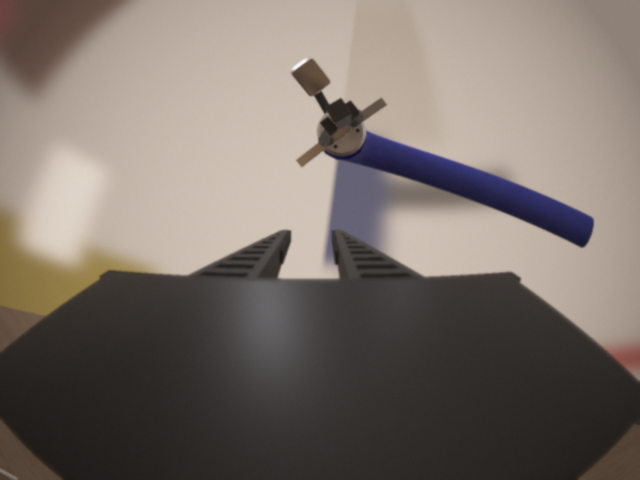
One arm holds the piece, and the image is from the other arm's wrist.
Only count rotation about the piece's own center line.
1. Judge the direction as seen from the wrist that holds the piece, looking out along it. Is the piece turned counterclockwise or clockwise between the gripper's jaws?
counterclockwise
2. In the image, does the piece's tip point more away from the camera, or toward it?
toward
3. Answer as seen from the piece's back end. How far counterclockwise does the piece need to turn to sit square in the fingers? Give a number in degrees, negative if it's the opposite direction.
-6
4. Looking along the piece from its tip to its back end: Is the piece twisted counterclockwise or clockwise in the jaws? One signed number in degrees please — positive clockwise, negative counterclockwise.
6
